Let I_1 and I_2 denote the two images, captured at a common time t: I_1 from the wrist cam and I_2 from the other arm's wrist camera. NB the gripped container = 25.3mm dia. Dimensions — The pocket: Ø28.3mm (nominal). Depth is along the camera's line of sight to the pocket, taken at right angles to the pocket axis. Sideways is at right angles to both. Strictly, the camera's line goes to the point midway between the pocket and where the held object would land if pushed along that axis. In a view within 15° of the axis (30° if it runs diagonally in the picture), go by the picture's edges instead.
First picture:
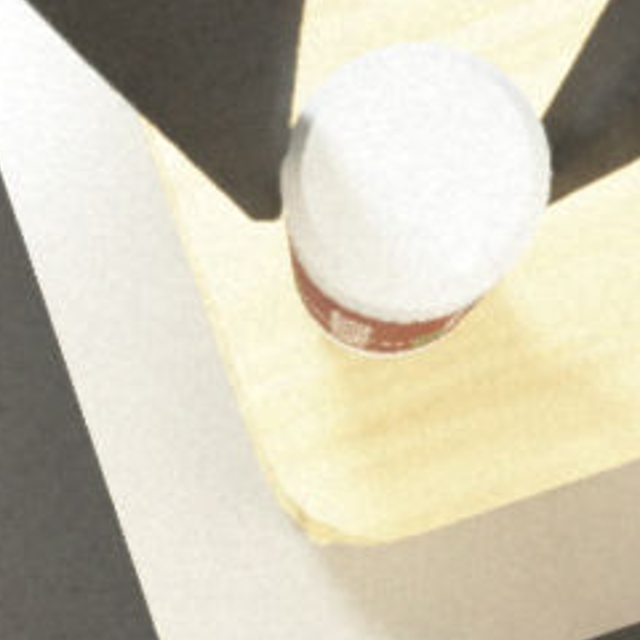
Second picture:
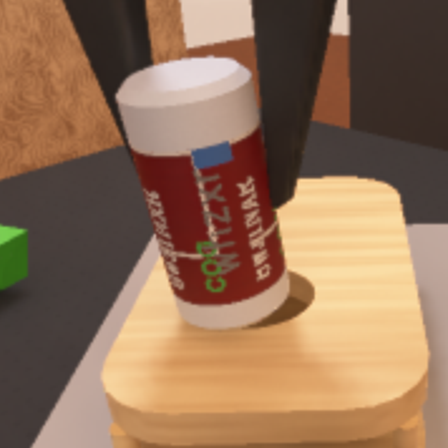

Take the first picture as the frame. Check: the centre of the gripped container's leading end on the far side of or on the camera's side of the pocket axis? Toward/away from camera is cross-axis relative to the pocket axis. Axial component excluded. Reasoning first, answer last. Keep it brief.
The first picture: bottom at x=385, y=265, pocket at x=394, y=221
The second picture: bottom at x=235, y=301, pocket at x=254, y=295
Let g be the gap along the axis, d the offset away from the first picture's camera, and s the offset to the right in the first picture
s ≈ 1.2 mm
In the first picture it looks -5.7 mm out along the axis: 0.31 g + 0.95 d - 0.01 s = -5.7
In the second picture it looks -0.9 mm out along the axis: 0.87 g + 0.31 d - 0.39 s = -0.9
Solving: g = 1.9 mm, d = -6.6 mm
=> Camera's side
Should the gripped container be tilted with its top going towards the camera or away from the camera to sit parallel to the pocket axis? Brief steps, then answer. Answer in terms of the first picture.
If it were straight, the gripped container would be seen about 16° from end-on
It's seen about 10° from end-on
Its top leans 16 - 10 = 6° towards the camera, so its bottom points away from the camera
=> Away
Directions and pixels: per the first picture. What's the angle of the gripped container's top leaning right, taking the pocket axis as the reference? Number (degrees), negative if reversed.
-1
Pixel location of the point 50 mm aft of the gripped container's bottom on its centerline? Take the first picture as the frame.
x=413, y=176
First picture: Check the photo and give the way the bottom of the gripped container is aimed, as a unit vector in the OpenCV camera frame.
[0.12, -0.03, 0.99]
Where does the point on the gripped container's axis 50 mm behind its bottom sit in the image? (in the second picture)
x=184, y=84
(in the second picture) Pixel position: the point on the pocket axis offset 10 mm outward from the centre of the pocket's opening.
x=251, y=257
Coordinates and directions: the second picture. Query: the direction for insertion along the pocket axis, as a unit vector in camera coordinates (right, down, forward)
[0.01, 0.89, 0.45]
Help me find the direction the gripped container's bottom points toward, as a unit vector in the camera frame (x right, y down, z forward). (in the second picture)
[0.10, 0.85, 0.51]
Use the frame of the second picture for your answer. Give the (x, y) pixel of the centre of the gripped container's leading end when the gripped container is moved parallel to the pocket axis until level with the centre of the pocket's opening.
x=236, y=308
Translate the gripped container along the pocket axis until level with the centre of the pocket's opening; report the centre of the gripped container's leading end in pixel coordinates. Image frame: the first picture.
x=384, y=269
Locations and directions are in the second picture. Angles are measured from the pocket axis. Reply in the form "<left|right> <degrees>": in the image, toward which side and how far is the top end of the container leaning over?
left 6
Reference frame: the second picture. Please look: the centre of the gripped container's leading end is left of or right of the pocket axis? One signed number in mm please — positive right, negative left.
-4.5
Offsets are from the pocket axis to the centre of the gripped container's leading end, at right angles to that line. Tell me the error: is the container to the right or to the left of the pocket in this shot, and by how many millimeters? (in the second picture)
To the left, 4.5 millimeters
